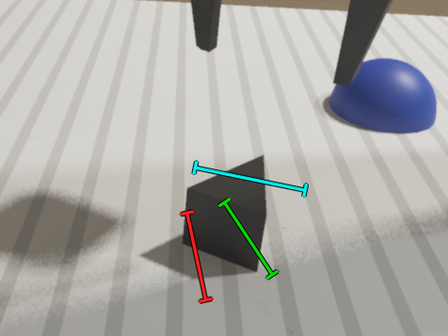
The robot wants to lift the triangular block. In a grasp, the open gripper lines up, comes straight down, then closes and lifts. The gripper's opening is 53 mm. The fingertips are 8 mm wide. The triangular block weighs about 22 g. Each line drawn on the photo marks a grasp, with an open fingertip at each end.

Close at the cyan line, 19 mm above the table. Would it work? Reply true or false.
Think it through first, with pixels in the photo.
Open fingertips: (195, 167) and (305, 190)
Way in: clear.
The fingers overlap it by 12 mm from their tips.
Width at the pads: 6 mm
Once gripped, the pads press on it about 20° from head-on.
Weight: about 22 g
Center of mass: (235, 212), 25 mm horizontally from the middle of where it's gripped
The pads can hold that.
Answer: true
